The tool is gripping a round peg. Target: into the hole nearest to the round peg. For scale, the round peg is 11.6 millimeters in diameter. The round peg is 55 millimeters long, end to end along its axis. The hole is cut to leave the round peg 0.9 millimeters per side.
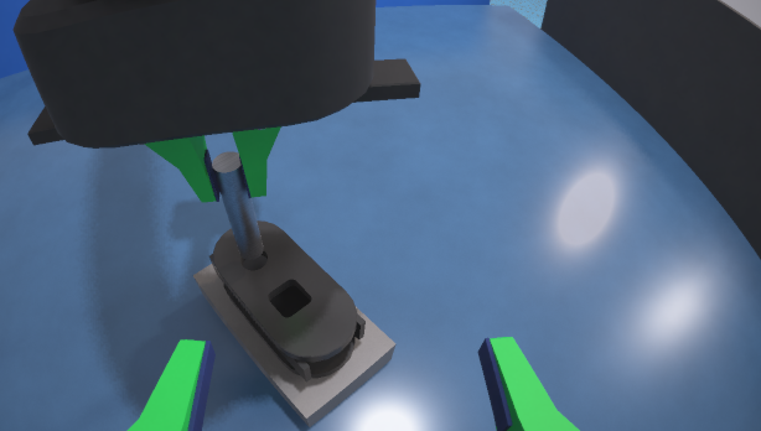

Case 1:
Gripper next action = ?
It's lined up and straight, so guide it straight in.
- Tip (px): (251,249)
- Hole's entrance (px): (254,258)
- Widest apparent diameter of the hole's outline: 27 px
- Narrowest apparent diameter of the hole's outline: 22 px
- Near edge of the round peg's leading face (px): (254,259)
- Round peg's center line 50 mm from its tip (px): (229,172)
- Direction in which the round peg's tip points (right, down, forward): [0.03, 0.71, 0.71]
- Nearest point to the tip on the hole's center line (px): (251,249)
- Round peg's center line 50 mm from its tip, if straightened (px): (230,171)
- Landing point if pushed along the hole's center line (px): (254,258)
